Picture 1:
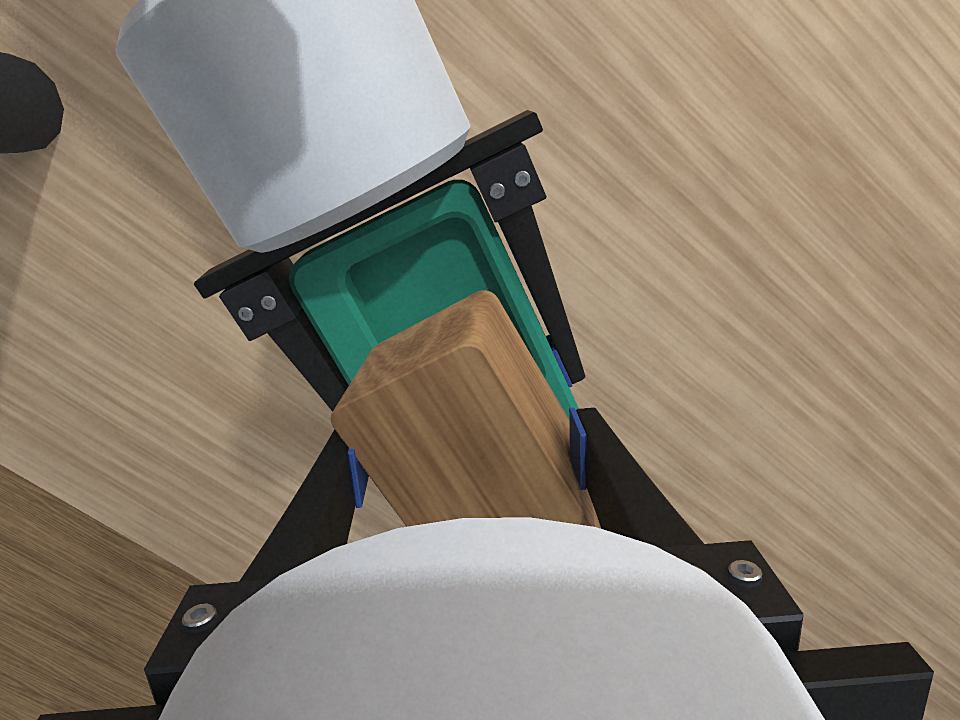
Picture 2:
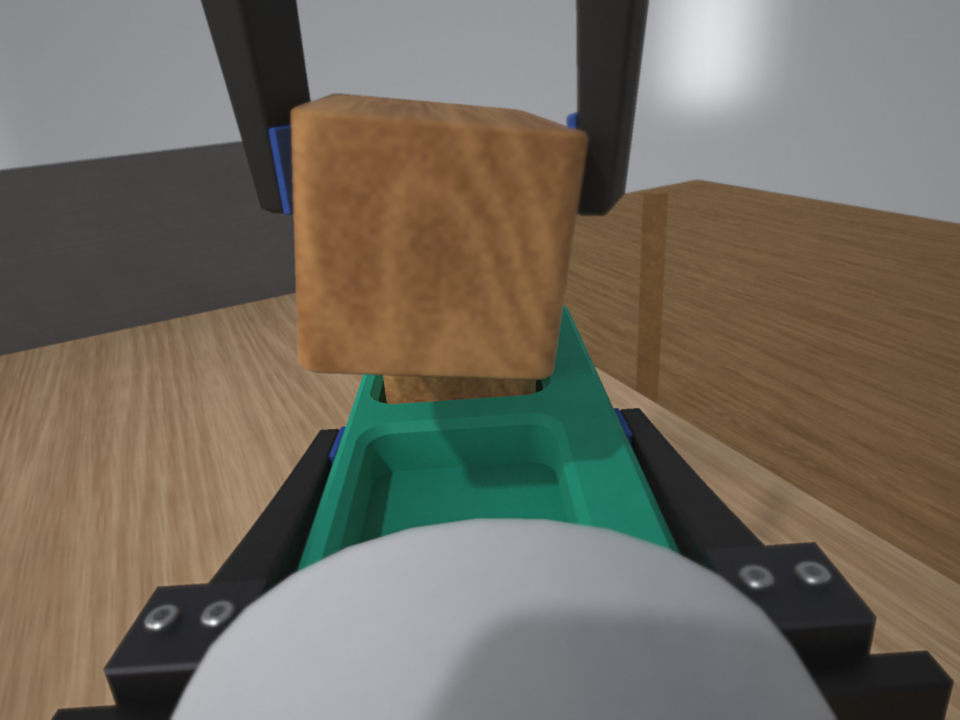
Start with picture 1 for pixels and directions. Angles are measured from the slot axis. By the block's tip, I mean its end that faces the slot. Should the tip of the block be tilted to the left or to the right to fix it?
The tip should be tilted to the left.

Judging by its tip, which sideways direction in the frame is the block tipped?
Right

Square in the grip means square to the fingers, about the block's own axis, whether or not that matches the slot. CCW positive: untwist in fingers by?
-27°

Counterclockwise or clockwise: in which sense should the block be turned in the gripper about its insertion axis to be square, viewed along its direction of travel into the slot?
Clockwise

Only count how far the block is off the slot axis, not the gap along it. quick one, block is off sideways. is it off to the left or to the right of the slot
to the right

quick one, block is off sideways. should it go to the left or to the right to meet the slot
to the left

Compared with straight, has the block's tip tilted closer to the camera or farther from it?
Closer to the camera.

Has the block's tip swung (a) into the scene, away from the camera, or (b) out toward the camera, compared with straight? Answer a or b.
b

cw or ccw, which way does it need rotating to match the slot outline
cw

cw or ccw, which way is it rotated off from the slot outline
ccw

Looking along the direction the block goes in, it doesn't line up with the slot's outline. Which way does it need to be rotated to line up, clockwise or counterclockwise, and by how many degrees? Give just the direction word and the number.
clockwise 5

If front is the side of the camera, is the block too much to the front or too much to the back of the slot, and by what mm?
Too much to the back, 12 mm.
